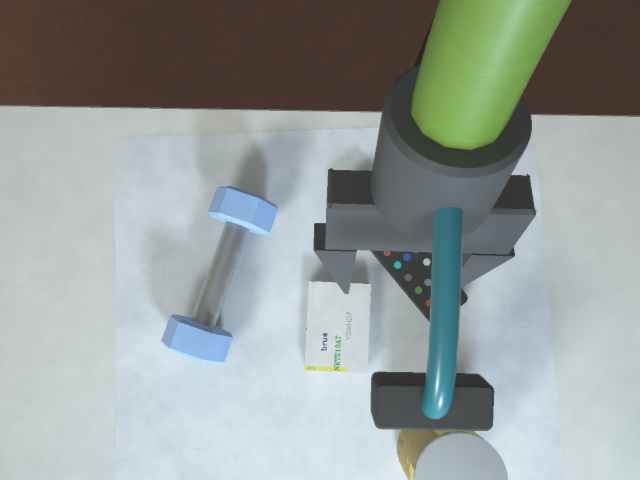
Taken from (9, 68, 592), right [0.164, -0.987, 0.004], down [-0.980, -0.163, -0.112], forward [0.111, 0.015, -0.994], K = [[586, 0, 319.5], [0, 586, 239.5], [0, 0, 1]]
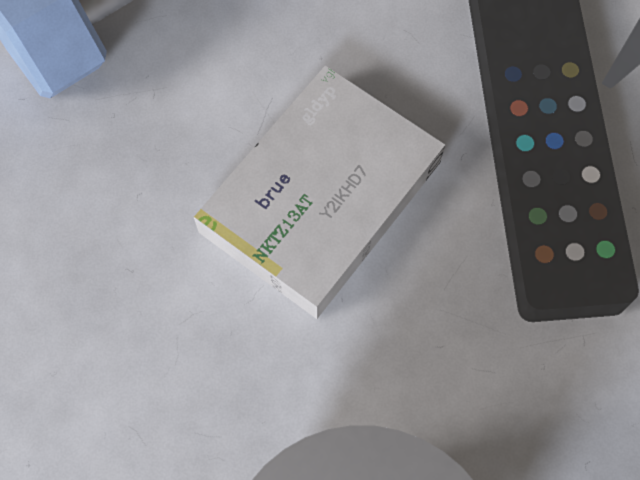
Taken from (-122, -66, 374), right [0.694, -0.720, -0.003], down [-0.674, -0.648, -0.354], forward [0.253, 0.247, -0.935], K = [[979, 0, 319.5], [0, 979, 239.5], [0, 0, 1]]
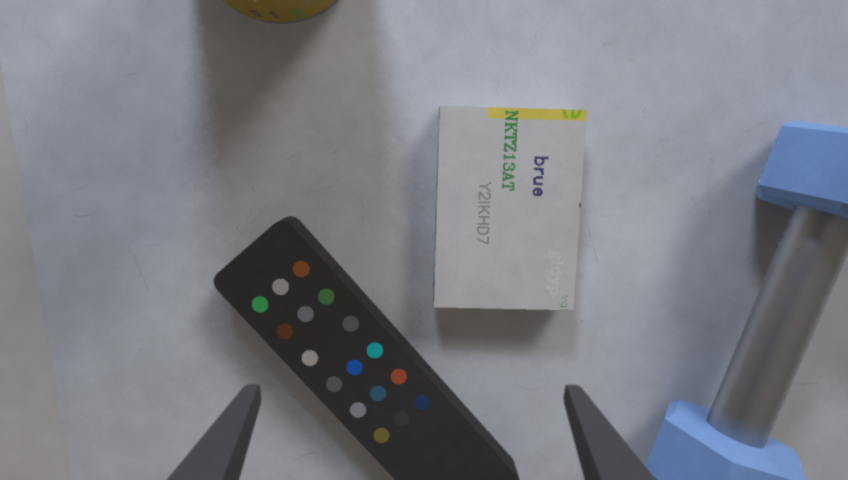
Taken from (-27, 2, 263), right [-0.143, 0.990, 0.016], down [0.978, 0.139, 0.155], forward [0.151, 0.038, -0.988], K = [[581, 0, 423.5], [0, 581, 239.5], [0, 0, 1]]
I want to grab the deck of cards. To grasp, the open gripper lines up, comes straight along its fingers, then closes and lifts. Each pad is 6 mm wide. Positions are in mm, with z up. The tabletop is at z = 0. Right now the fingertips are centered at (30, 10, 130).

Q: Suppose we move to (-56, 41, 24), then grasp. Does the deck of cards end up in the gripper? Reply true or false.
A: false

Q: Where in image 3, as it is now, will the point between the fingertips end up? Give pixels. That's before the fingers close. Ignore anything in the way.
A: (519, 91)
